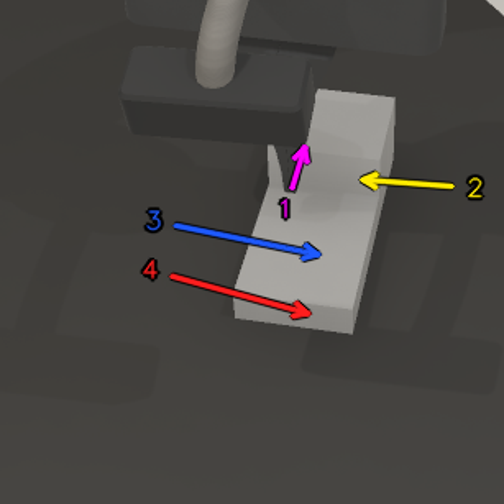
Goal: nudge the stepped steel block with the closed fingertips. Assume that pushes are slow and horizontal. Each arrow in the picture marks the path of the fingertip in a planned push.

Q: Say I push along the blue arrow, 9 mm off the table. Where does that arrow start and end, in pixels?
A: From [175, 225] to [317, 254]

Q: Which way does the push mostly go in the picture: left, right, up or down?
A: right

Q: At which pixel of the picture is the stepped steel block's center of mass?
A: [324, 191]

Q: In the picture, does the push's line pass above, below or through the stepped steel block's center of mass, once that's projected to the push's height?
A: Below it

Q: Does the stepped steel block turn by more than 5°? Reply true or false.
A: true
